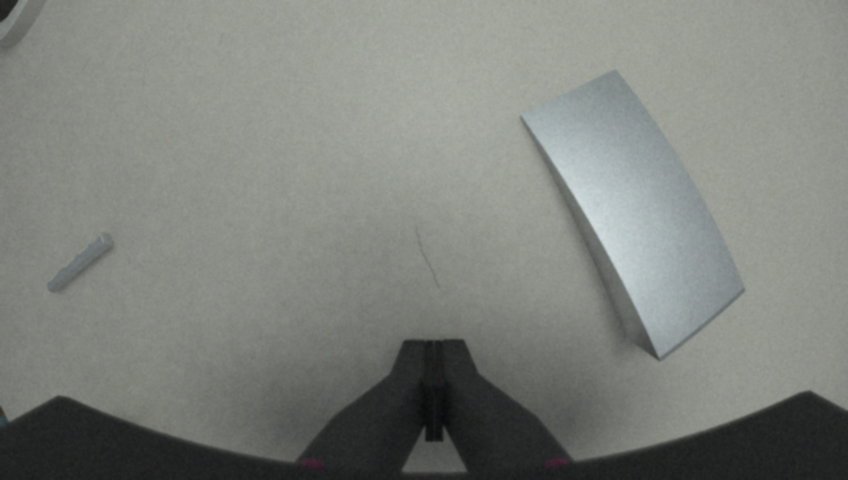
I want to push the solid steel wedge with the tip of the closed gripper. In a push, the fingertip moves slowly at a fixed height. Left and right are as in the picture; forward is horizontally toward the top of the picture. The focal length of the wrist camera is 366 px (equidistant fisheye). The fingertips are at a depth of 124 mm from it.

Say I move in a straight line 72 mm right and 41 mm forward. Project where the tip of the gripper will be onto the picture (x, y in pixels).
[631, 247]

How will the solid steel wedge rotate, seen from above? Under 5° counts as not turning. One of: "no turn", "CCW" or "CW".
no turn

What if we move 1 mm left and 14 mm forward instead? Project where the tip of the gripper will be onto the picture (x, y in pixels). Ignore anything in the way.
[432, 327]
